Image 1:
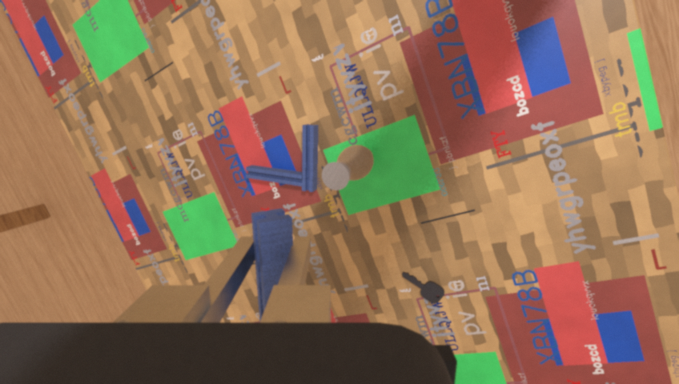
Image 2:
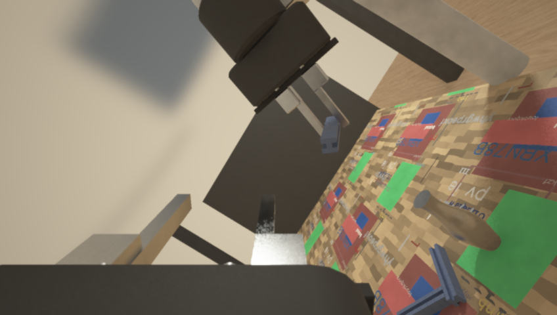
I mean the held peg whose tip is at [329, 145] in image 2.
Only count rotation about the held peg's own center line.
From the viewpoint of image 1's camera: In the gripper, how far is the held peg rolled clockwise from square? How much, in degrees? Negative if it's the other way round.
-29
